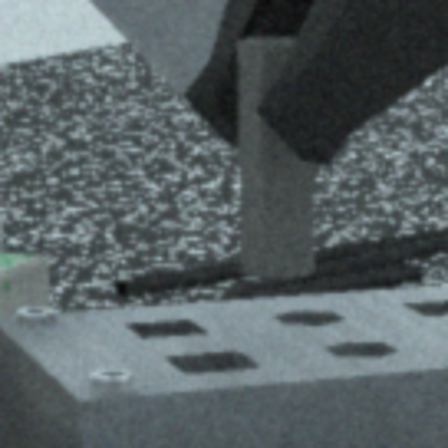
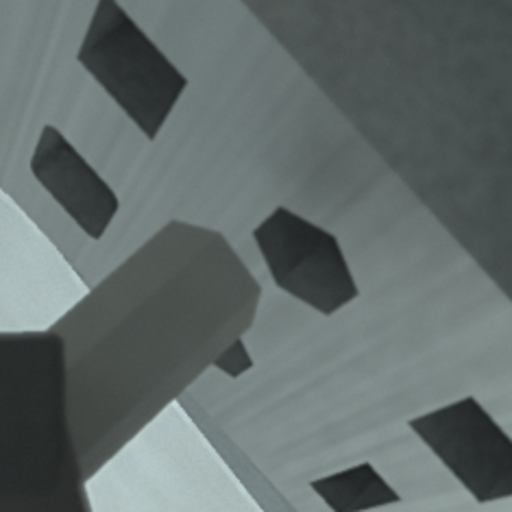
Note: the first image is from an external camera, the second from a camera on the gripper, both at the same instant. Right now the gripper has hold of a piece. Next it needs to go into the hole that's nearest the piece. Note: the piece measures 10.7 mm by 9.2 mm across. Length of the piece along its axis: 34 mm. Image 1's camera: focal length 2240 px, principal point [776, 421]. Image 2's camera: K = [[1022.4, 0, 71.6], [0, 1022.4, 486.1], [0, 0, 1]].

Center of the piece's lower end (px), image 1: [278, 271]
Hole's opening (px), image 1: [309, 318]
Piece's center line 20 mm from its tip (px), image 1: [276, 135]
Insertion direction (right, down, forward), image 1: [-0.05, 0.96, 0.26]
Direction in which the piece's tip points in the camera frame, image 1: [-0.05, 0.96, 0.26]
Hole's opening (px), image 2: [304, 262]
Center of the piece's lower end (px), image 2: [212, 273]
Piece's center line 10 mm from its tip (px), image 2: [126, 351]
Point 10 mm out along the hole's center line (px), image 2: [223, 338]
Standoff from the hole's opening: 7.2 mm
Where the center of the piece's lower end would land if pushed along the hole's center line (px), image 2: [271, 219]
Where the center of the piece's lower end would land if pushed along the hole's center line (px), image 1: [279, 319]
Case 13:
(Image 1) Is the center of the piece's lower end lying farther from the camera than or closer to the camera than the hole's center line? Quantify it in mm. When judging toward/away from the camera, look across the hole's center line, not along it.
0.8 mm closer
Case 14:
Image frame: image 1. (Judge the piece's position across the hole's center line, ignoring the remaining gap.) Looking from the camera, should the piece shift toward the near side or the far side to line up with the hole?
Far side
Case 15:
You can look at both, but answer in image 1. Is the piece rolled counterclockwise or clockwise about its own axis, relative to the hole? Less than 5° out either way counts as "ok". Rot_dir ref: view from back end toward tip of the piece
Counterclockwise
